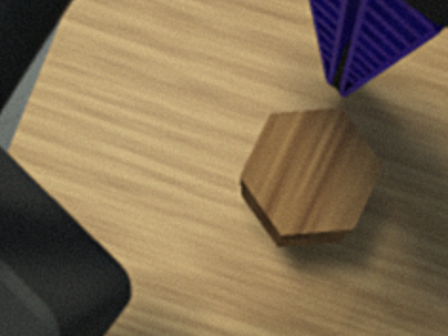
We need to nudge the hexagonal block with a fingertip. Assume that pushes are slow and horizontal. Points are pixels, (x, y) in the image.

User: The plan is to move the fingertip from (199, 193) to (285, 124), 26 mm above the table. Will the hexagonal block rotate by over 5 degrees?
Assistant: Yes.
